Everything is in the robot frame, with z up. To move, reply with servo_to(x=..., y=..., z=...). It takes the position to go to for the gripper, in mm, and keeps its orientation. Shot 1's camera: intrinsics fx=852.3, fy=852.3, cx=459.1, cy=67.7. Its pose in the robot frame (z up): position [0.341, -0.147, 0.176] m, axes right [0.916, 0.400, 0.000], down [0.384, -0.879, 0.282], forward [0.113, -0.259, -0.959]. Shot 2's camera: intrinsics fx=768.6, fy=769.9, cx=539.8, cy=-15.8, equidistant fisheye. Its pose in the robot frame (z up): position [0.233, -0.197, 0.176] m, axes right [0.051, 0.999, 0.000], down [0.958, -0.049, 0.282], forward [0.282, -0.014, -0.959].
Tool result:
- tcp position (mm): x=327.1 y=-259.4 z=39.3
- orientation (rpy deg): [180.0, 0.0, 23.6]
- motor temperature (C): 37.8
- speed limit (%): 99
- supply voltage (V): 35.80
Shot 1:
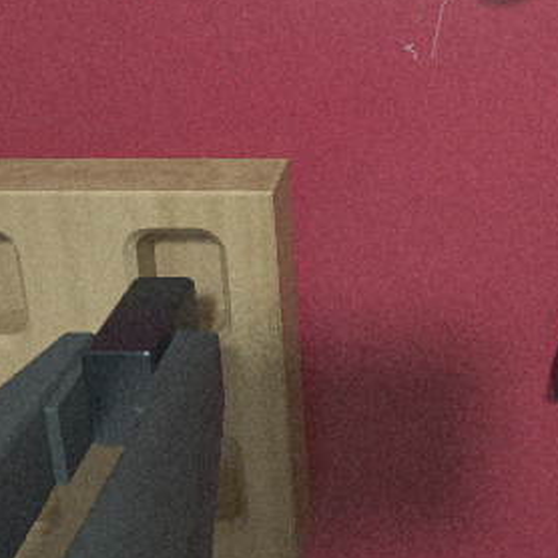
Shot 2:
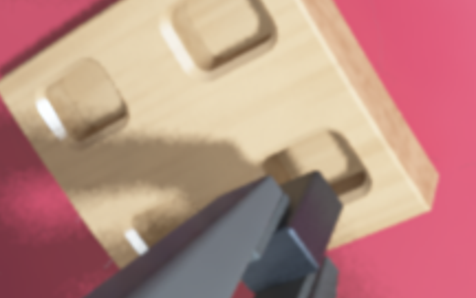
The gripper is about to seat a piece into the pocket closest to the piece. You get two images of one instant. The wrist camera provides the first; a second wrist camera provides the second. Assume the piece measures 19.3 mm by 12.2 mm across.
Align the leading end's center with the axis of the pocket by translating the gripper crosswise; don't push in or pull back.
servo_to(x=325.8, y=-259.1, z=39.3)
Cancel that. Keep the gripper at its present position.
servo_to(x=327.1, y=-259.4, z=39.3)
